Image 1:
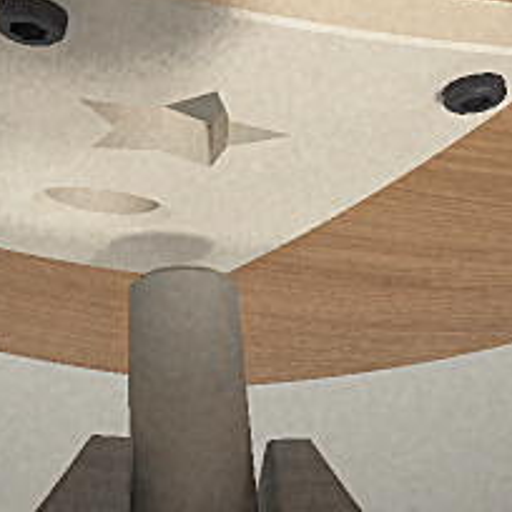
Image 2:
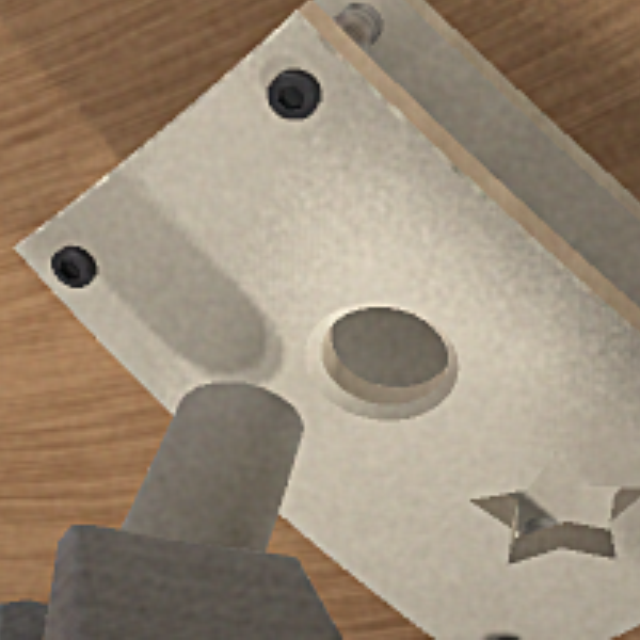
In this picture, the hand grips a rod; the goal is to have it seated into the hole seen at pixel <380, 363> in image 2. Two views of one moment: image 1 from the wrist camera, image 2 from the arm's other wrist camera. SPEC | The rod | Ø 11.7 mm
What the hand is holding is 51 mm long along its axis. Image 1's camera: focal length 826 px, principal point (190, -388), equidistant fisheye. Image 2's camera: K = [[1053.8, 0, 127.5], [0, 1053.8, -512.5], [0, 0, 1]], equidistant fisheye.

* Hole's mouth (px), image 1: (101, 208)
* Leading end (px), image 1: (182, 281)
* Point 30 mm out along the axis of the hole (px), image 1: (69, 473)
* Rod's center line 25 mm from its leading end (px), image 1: (192, 487)
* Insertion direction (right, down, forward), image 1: [0.06, -0.53, 0.85]
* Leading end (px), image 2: (242, 414)
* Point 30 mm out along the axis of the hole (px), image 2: (264, 570)
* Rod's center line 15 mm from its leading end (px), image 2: (197, 530)
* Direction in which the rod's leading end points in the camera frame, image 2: [0.32, 0.02, 0.95]
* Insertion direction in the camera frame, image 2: [0.45, 0.18, 0.87]
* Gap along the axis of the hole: 6 mm
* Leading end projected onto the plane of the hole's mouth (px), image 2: (266, 380)
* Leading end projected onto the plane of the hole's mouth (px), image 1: (185, 232)
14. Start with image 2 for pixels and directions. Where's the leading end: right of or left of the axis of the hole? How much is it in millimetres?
Left, 9 mm
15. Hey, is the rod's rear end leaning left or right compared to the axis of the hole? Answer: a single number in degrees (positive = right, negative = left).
11
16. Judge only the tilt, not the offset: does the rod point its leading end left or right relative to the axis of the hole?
Left
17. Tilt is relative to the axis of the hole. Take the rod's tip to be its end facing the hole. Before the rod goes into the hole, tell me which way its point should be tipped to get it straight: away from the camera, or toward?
Away
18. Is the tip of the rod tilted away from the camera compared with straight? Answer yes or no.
no
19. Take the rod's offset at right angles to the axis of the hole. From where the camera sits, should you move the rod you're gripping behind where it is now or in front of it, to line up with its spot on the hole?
In front
